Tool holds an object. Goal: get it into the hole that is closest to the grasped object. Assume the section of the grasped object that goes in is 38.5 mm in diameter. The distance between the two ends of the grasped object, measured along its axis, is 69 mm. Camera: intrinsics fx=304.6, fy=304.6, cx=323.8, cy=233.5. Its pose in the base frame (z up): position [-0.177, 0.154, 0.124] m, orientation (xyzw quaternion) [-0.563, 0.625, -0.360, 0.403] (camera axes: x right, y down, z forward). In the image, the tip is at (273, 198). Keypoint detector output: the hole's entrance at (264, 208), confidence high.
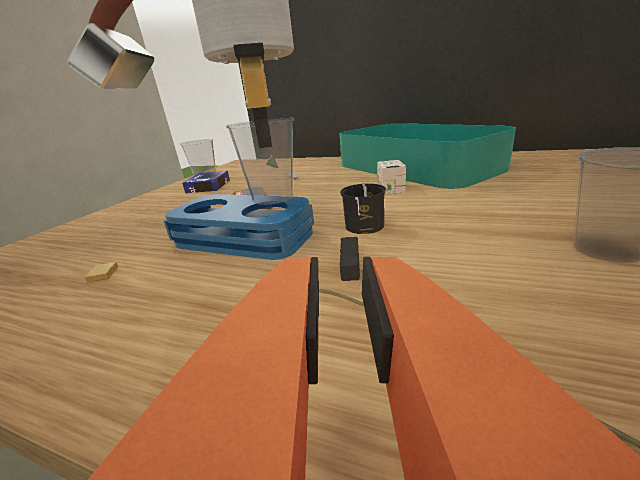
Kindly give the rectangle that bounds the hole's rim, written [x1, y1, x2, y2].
[241, 201, 287, 217]

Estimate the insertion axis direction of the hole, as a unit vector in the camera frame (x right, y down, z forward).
[0.10, 0.90, 0.42]

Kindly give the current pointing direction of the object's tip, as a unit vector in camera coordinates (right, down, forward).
[0.09, 0.91, 0.40]

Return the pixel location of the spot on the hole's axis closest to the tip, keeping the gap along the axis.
(263, 202)

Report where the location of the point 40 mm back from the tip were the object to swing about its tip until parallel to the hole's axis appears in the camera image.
(265, 155)

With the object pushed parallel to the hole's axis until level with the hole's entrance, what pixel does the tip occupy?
(274, 203)

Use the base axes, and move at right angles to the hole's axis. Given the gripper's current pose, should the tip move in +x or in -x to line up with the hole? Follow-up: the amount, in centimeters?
Unclear from this view: probably between 2.10 cm -x and 0.90 cm -x. A closer look or another angle would help.

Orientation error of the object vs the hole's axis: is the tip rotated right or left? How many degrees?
0 degrees

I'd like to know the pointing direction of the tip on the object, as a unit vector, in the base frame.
[-0.01, 0.00, -1.00]

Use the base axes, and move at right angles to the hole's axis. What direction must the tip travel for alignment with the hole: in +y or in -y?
+y

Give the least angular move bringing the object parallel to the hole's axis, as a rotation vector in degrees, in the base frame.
[0, -1, 0]

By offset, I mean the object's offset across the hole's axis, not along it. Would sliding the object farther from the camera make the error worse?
Yes

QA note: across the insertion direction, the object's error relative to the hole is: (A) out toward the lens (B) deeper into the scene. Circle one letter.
B

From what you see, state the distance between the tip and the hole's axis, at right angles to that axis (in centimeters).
1.37 cm
